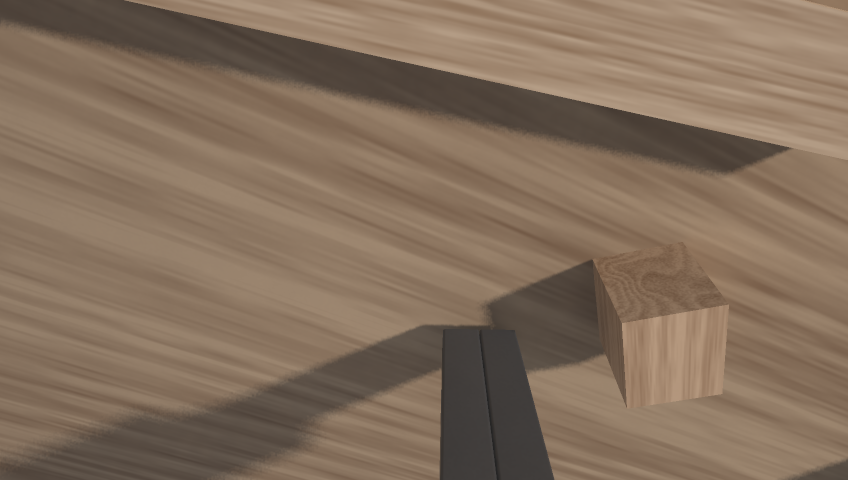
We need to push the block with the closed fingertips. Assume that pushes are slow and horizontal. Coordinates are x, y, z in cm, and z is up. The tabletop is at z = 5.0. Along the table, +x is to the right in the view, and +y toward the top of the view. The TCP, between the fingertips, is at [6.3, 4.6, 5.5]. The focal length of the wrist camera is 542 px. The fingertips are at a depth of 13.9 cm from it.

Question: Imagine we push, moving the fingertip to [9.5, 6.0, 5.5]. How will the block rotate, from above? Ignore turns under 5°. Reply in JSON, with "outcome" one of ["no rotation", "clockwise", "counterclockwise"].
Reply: {"outcome": "clockwise"}

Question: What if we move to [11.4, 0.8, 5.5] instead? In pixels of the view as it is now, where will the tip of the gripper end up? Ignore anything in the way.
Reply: [645, 439]
